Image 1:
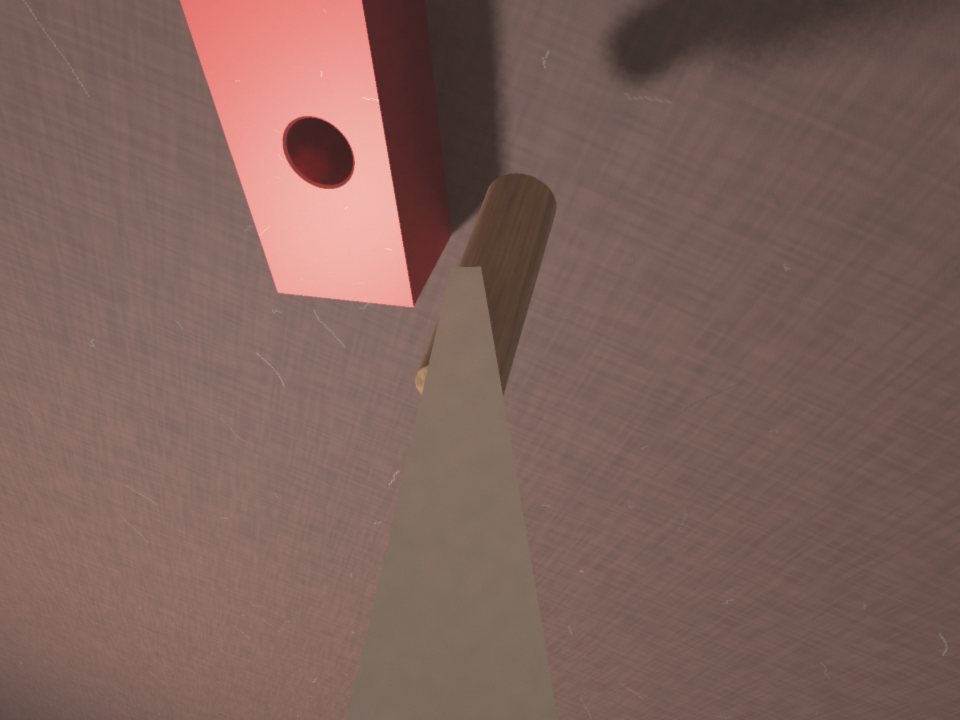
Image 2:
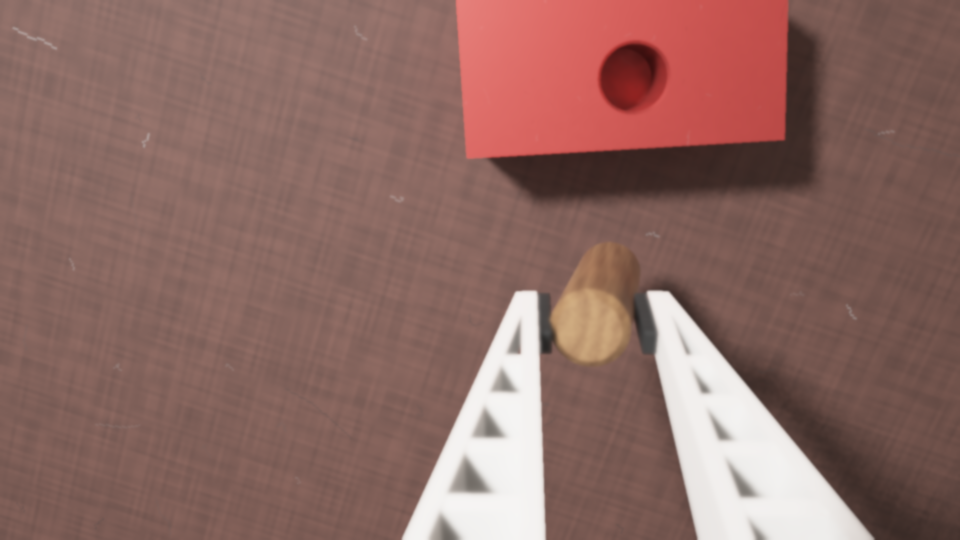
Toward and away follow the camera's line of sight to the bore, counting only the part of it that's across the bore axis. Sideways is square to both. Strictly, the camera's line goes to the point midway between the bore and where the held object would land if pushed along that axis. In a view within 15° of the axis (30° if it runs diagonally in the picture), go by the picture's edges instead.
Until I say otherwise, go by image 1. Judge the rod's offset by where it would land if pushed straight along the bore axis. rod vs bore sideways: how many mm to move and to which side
38 mm, left

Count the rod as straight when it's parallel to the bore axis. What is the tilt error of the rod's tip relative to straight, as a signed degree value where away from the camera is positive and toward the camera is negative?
-9°

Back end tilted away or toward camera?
away

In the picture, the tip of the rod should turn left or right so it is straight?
right
